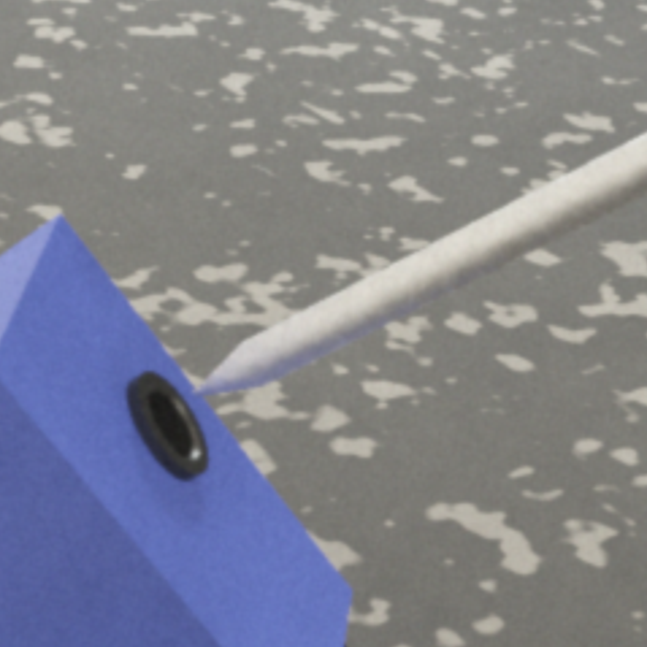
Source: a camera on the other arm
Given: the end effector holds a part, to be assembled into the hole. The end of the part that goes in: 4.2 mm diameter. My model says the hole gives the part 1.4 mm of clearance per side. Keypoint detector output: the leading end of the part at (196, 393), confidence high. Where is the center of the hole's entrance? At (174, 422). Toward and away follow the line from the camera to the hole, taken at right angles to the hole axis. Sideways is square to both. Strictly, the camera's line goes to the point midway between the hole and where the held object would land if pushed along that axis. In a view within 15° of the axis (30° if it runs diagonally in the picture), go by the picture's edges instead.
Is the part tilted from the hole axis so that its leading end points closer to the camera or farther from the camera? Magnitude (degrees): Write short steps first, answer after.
If it were straight, the part would be seen about 68° from end-on
It's seen about 64° from end-on
Its tail end leans 68 - 64 = 4° closer to the camera, so its leading end points farther from the camera
Final answer: farther, 4 deg

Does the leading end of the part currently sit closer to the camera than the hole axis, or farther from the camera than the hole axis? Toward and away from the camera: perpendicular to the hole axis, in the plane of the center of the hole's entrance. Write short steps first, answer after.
Leading end at (196, 393), hole at (174, 422)
Gap along the axis ≈ 6.2 mm
Pushed straight in, it lands at (141, 428)
Its miss has a component of 30.4 px closer to the camera
Scale that way ≈ 4.34 px/mm
Offset = 30.4 / 4.34 = 7.0 mm
Final answer: closer

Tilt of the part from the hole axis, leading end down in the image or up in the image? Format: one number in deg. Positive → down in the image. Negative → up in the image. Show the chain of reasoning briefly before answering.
Leading end at (196, 393)
30 mm back along its center line: (494, 241)
If it were straight, that would be at (485, 208)
The difference has a component of 32.5 px down in the image
At about 12.59 px/mm, that's 32.5 / 12.59 = 2.6 mm
Its tail end leans asin(2.6 / 30) = 5° that way, so its leading end points up in the image
Final answer: -5
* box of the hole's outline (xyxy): [150, 389, 196, 456]
